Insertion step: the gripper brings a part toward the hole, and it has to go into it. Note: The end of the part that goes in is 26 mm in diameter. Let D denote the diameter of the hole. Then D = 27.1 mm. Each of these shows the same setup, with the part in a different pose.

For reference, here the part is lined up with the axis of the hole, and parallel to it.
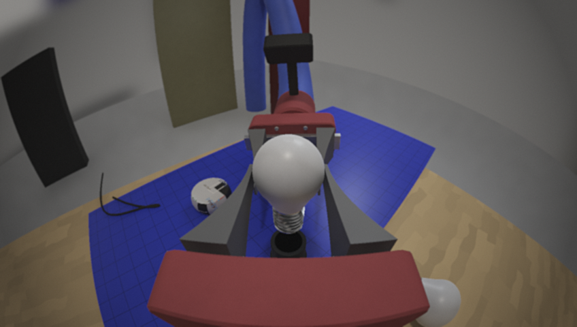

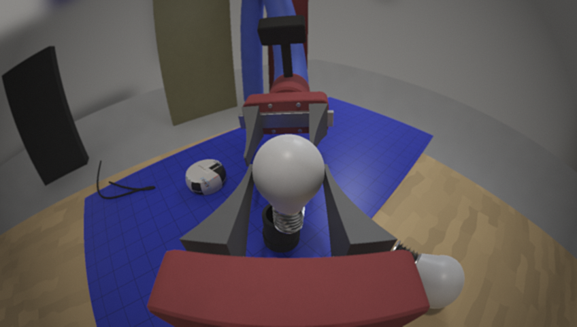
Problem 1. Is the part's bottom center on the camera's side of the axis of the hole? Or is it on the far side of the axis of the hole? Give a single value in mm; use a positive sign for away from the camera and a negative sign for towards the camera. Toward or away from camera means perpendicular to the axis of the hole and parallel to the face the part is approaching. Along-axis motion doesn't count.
-15.5
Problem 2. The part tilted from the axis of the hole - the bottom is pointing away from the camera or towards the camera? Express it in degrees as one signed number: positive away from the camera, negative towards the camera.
0
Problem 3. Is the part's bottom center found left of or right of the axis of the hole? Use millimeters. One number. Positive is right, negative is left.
+7.2
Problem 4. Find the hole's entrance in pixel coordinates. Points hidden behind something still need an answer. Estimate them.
(280, 213)

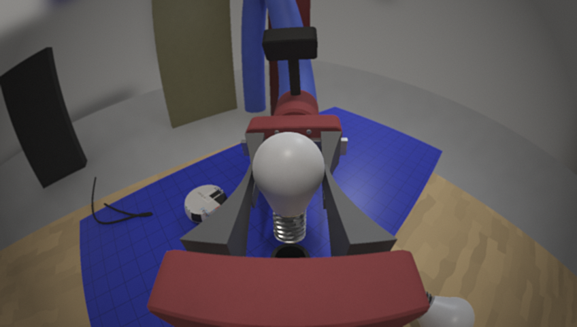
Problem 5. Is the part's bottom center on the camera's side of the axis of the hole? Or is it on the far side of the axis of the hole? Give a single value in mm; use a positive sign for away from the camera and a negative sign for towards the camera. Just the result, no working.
+9.2
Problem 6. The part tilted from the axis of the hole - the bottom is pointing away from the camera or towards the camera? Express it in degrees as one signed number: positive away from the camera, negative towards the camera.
-17
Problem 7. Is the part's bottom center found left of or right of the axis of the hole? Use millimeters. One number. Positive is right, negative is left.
-0.6
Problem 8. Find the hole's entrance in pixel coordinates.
(290, 258)

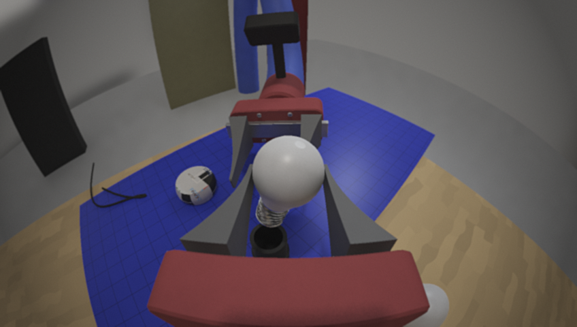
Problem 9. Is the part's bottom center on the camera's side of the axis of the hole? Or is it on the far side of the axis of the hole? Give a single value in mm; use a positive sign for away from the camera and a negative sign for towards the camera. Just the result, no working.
+10.7
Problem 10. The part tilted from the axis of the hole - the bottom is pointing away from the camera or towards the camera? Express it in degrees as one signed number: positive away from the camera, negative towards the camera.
+4
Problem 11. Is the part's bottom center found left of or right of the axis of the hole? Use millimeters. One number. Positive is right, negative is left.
+3.7
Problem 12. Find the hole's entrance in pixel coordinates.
(268, 236)

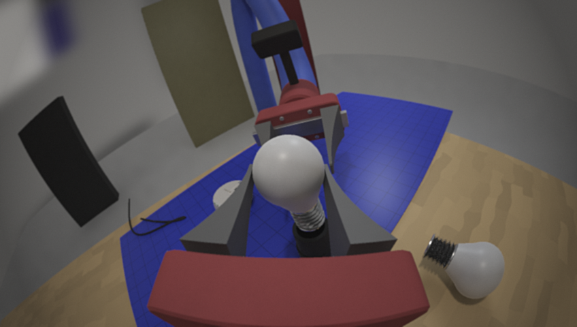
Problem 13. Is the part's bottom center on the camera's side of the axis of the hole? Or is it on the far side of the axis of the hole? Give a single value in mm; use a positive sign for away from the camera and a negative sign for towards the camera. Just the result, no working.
-5.2
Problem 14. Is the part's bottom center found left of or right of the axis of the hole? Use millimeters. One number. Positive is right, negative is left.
+2.1
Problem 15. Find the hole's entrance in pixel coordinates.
(310, 226)

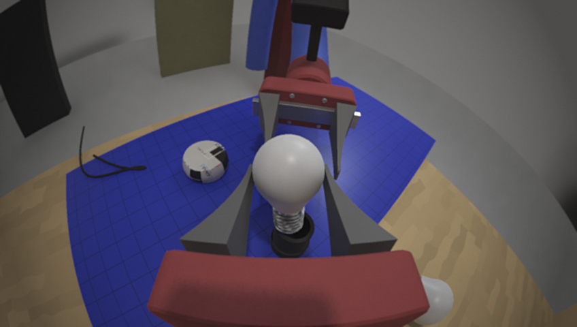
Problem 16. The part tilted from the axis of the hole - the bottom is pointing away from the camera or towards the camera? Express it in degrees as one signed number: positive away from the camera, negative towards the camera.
-7
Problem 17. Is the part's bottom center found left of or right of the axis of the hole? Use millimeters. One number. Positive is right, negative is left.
-6.6
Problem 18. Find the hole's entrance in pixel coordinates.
(295, 225)

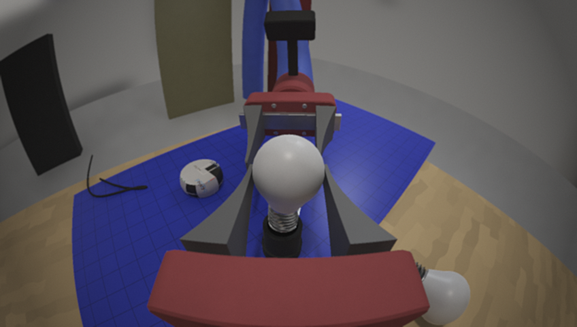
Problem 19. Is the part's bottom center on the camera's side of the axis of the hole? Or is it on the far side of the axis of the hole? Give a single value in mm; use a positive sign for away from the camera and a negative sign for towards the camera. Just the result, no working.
+2.4
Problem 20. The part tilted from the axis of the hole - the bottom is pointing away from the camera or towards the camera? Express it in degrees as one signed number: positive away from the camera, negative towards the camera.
+1
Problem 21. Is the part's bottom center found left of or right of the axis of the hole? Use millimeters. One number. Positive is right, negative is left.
-0.1
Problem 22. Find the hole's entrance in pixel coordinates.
(282, 224)

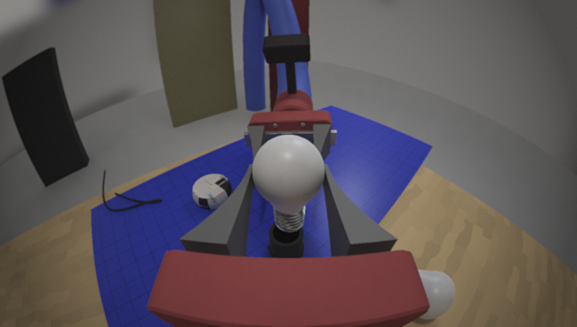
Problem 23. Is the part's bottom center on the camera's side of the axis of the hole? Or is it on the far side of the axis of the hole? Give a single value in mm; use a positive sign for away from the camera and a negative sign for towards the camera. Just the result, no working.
-9.0
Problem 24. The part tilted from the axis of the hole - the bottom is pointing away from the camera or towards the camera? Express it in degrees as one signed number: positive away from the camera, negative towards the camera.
+2
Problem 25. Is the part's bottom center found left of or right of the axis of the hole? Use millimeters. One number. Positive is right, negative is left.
+3.3
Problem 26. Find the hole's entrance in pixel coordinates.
(286, 232)
